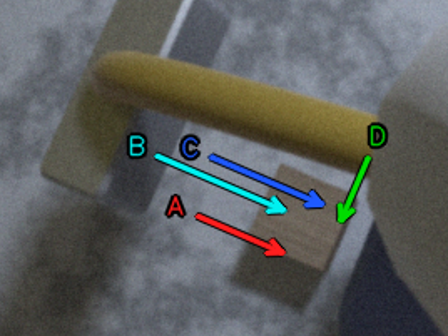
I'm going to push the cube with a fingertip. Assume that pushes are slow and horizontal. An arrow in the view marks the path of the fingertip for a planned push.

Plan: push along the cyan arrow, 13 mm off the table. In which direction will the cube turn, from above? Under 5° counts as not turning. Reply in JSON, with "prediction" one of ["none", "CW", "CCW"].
{"prediction": "none"}
